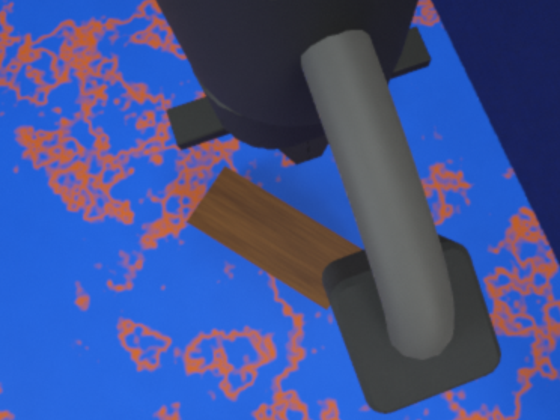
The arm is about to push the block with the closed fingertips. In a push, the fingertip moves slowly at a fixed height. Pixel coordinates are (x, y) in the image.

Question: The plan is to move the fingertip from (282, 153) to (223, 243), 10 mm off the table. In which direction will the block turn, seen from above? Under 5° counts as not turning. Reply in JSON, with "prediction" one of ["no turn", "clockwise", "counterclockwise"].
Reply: {"prediction": "counterclockwise"}
